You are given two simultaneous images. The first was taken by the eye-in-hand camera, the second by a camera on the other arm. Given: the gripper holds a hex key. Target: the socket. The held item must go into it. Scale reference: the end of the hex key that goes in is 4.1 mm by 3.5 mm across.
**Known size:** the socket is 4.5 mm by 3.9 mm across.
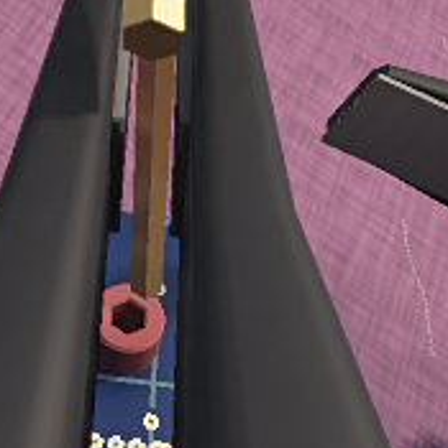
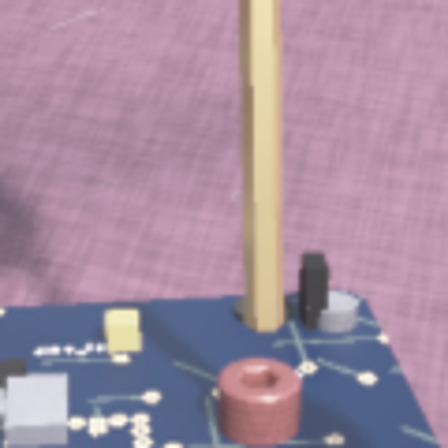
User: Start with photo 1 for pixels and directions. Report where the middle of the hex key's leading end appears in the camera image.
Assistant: (146,285)
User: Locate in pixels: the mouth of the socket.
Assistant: (127,316)
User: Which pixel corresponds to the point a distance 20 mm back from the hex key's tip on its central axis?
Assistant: (150,184)
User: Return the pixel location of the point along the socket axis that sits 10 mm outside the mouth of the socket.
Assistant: (137,271)
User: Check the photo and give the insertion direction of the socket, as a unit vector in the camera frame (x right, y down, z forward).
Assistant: [-0.10, 0.72, 0.69]
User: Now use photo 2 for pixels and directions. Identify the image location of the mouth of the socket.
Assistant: (258,377)
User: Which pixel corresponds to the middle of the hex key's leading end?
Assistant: (264,326)
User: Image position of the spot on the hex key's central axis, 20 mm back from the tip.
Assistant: (261,139)
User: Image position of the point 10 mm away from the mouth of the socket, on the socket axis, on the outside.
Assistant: (259,293)
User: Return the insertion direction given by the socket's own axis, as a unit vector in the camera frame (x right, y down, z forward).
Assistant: [0.03, 0.91, 0.40]
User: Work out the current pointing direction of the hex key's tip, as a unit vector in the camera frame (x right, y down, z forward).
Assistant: [0.05, 0.95, 0.31]
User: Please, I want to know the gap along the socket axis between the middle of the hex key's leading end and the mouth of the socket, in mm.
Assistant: 6.9
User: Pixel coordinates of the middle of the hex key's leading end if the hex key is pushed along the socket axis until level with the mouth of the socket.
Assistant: (263,383)
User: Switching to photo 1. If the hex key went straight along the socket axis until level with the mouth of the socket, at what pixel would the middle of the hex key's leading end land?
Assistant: (139,315)
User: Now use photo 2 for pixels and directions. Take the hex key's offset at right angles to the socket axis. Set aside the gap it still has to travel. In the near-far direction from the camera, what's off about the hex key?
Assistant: It's too near the camera.
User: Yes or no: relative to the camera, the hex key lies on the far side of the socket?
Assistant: No
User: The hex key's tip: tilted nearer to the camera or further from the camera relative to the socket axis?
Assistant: Nearer
